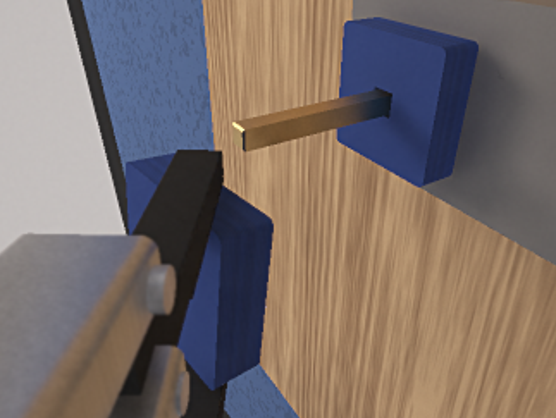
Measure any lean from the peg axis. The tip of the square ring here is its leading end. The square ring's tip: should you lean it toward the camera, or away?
toward
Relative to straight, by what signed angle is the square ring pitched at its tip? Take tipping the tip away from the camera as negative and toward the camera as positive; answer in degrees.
-10°
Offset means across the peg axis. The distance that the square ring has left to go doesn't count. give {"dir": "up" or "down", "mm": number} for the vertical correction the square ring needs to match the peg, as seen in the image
{"dir": "up", "mm": 26.4}
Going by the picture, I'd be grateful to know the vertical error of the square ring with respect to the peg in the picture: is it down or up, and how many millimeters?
Down, 26.4 mm
